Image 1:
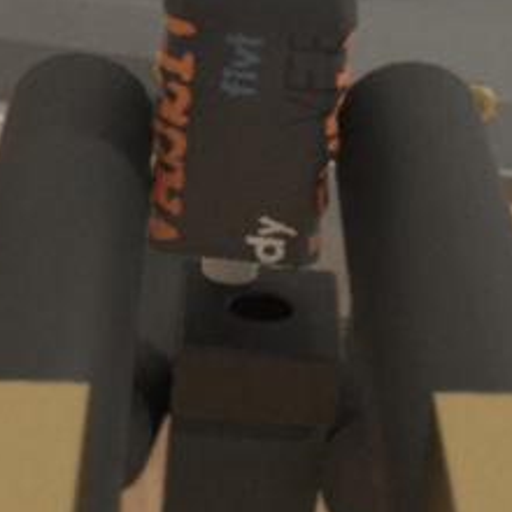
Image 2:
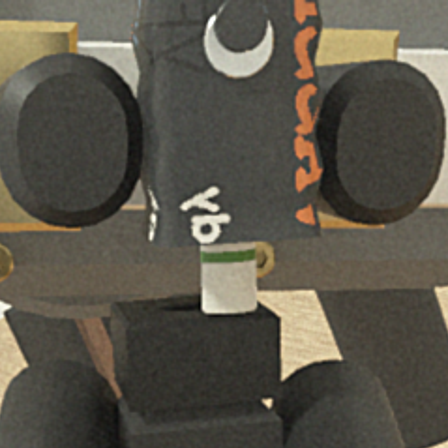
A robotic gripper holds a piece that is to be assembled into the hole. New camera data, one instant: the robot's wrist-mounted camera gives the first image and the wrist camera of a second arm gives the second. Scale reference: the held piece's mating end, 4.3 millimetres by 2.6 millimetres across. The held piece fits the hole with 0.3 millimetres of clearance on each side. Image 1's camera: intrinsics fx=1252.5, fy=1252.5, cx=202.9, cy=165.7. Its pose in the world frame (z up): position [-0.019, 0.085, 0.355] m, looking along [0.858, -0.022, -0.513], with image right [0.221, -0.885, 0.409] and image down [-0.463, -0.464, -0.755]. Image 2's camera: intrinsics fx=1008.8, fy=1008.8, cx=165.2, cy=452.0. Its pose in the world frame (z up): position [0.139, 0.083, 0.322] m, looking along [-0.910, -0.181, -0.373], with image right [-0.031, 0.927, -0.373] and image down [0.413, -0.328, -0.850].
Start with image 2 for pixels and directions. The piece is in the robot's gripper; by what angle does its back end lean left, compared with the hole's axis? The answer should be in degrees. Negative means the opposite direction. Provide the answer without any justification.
0

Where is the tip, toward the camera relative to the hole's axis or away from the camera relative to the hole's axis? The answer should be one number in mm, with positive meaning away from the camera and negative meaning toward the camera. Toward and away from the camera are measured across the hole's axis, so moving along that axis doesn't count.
-2.9

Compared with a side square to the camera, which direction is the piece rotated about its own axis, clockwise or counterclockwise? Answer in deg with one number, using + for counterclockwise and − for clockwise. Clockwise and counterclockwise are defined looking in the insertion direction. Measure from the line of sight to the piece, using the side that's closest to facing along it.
+10

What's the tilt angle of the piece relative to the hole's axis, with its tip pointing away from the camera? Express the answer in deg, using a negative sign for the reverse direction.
0

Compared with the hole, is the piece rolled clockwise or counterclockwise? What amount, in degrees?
clockwise, 3°

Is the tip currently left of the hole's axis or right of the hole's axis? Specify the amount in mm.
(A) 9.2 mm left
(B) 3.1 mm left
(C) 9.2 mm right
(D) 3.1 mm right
D

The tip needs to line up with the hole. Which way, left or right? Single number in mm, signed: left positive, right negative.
+3.1
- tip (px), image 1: (229, 272)
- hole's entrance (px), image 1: (260, 306)
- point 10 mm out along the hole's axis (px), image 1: (275, 200)
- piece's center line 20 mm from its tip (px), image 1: (255, 49)
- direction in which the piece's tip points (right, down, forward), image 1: [-0.08, 0.82, 0.57]
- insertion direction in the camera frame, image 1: [-0.08, 0.82, 0.57]
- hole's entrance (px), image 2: (190, 306)
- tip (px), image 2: (229, 309)
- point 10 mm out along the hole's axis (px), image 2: (185, 181)
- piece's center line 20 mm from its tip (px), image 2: (222, 37)
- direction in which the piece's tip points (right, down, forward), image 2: [0.05, 0.94, 0.33]
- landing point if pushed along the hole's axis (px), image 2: (229, 311)
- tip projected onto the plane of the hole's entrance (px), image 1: (228, 274)

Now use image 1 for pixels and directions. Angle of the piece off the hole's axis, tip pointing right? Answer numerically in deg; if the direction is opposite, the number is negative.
0
